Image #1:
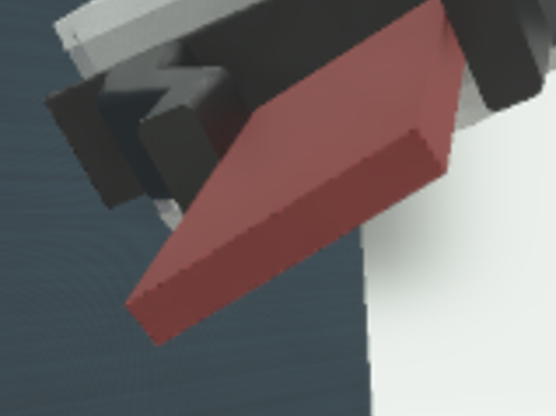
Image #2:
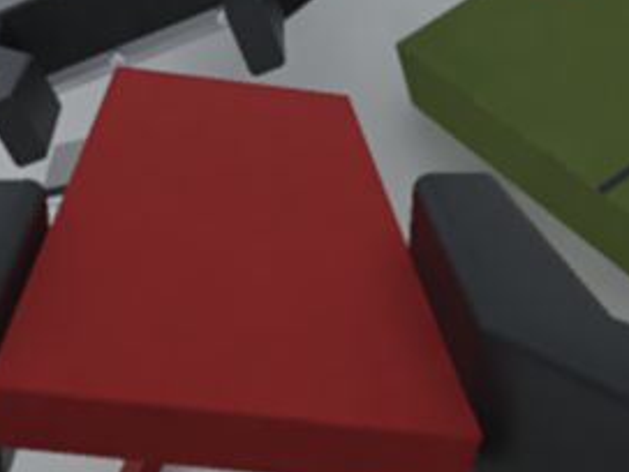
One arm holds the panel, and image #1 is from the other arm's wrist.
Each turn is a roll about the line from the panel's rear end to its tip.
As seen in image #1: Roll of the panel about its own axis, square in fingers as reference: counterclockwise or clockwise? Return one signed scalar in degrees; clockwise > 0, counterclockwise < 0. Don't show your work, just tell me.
-8
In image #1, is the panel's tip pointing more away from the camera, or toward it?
Toward
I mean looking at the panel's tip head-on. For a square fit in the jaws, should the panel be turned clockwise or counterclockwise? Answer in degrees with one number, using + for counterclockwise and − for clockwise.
-8
